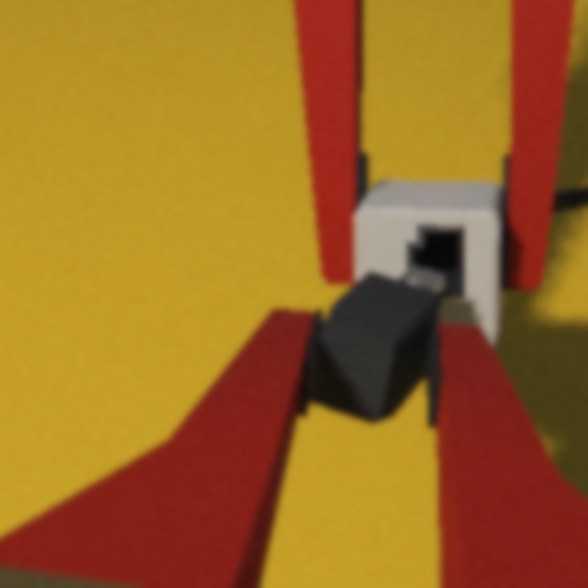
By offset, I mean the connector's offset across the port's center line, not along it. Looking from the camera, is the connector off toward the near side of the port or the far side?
Far side
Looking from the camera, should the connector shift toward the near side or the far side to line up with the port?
Near side
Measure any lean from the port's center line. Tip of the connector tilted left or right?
Right
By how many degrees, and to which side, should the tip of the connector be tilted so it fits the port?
11° to the left
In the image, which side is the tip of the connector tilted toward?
Right
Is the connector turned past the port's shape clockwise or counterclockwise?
clockwise
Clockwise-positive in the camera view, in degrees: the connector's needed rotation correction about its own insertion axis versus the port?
-12°
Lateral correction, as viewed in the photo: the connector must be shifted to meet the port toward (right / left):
Right
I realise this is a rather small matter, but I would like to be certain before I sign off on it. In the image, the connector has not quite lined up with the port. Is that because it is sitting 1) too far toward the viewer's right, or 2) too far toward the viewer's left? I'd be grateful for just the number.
2
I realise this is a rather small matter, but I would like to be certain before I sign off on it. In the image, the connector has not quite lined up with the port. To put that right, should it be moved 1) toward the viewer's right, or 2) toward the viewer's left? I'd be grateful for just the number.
1
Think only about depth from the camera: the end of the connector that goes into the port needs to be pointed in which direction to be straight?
Away from the camera
